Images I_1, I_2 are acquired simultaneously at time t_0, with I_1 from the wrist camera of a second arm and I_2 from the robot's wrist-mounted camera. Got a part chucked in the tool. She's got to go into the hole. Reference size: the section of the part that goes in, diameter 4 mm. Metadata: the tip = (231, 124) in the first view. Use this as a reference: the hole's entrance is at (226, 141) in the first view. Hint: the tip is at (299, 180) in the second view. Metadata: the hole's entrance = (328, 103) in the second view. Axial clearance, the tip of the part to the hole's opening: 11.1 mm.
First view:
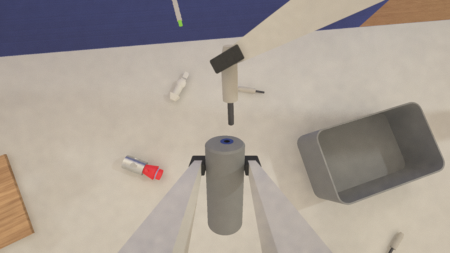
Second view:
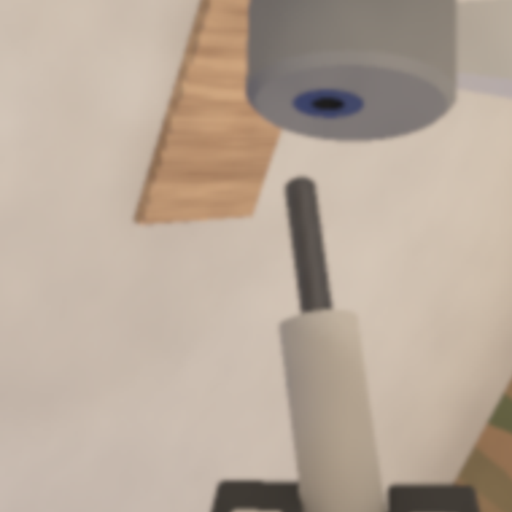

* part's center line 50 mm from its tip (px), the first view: (228, 47)
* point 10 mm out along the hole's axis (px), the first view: (226, 127)
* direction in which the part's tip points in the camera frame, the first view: [0.04, 0.86, 0.51]
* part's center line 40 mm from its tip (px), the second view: (342, 503)
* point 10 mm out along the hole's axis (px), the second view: (326, 178)
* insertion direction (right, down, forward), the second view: [0.02, -0.97, 0.25]
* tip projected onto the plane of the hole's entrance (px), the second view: (301, 97)
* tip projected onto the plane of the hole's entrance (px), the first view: (230, 139)
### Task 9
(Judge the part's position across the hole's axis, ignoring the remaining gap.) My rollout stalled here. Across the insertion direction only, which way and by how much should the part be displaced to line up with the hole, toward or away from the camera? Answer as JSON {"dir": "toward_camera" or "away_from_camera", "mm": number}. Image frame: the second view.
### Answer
{"dir": "away_from_camera", "mm": 1.9}
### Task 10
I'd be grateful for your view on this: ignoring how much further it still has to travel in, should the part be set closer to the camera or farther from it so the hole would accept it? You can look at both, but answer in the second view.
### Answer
farther
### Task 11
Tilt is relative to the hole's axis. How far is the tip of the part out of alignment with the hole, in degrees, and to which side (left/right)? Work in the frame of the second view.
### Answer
9 degrees, left
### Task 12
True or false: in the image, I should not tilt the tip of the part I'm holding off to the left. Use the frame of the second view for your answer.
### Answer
True
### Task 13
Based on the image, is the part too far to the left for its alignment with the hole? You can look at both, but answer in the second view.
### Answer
Yes
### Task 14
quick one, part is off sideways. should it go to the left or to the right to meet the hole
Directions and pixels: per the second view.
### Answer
to the right
